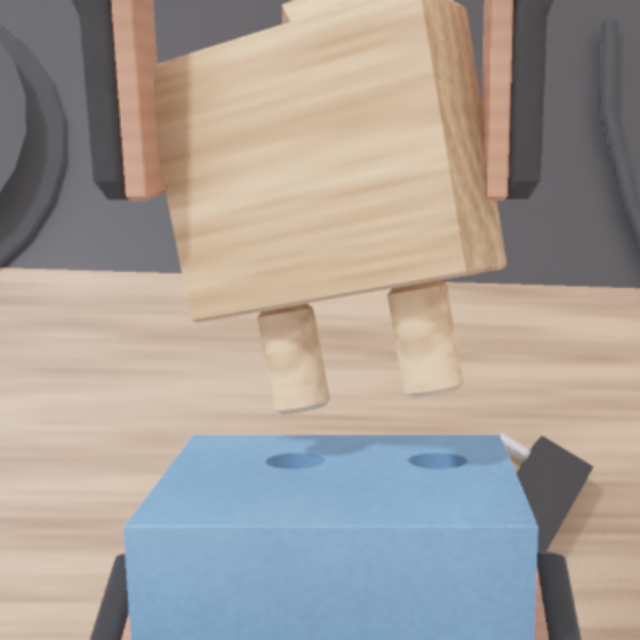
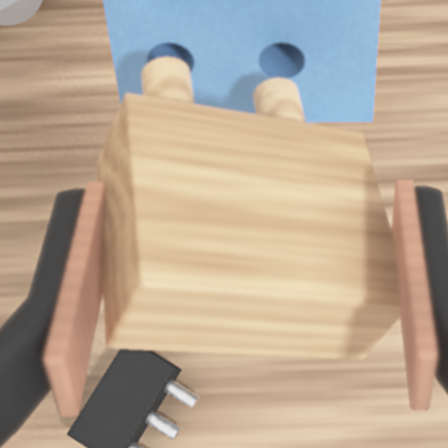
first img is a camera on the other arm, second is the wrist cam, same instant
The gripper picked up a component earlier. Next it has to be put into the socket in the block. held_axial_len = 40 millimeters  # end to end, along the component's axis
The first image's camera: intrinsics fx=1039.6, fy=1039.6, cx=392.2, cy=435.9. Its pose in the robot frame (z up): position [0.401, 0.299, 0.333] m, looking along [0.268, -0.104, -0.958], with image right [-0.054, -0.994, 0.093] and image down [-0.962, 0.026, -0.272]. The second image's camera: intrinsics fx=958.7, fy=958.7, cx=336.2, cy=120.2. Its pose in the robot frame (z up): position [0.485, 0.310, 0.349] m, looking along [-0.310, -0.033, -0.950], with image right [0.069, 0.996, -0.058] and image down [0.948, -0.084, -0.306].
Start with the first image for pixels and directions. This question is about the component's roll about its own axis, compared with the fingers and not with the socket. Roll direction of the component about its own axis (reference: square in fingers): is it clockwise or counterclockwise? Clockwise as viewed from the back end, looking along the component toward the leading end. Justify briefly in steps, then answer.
Across its leading end, its midline runs from x=280, y=412 to x=461, y=389
Square in the fingers, that would run from x=267, y=418 to x=467, y=383
So it's rolled about 24° clockwise
So: clockwise

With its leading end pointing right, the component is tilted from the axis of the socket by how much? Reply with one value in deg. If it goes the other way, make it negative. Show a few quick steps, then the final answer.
Leading end at x=367, y=401
30 mm back along its center line: x=318, y=130
If it were straight, that would be at x=365, y=122
The difference has a component of 47.8 px left
At about 9.36 px/mm, that's 47.8 / 9.36 = 5.1 mm
Its back end leans asin(5.1 / 30) = 10° that way, so its leading end points right
So: 10

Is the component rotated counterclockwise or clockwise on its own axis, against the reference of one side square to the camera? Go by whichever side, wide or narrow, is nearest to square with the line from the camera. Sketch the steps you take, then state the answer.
Across its leading end, its midline runs from x=280, y=412 to x=461, y=389
Square to the camera, that would run from x=266, y=419 to x=467, y=383
So it's rolled about 27° clockwise
So: clockwise

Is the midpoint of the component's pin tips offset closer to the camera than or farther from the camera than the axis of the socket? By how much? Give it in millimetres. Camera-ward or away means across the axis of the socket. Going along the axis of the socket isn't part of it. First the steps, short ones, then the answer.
The first image: leading end at x=367, y=401, socket at x=366, y=460
The second image: leading end at x=221, y=81, socket at x=226, y=61
Let g be the gap along the axis, d the offset away from the first image's camera, and s the offset to the right in the first image
s ≈ 0.1 mm
In the first image it looks 6.7 mm out along the axis: 0.96 g + 0.27 d = 6.7
In the second image it looks 2.9 mm out along the axis: 0.62 g + 0.77 d + 0.11 s = 2.9
Solving: g = 7.7 mm, d = -2.4 mm
So: closer, 2.4 mm

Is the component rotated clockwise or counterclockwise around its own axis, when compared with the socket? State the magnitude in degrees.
clockwise, 24 degrees

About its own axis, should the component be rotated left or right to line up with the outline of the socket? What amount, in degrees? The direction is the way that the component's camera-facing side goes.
right, 24 degrees

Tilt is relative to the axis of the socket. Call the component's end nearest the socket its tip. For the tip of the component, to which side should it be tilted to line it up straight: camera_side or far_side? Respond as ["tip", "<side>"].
["tip", "far_side"]

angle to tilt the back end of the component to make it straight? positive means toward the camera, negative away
+6°
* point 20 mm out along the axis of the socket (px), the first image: x=365, y=288
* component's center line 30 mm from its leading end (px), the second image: x=251, y=255
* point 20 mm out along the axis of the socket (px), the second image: x=218, y=154
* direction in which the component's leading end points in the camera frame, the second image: [-0.20, -0.73, 0.65]
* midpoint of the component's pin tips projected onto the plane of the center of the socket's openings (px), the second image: x=224, y=48
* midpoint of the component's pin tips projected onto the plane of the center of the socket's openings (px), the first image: x=367, y=466
